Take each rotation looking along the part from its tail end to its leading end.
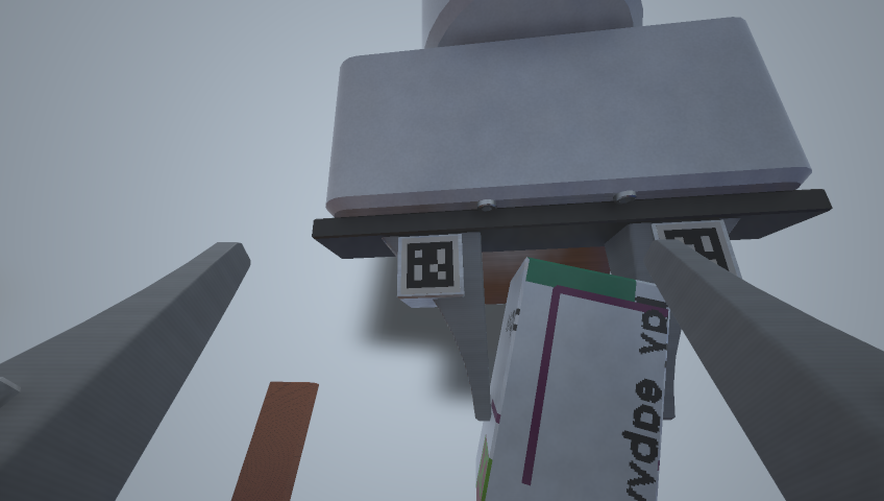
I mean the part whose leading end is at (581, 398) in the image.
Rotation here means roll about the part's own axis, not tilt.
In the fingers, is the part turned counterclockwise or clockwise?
Counterclockwise
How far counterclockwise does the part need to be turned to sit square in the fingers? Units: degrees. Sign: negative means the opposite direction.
-15
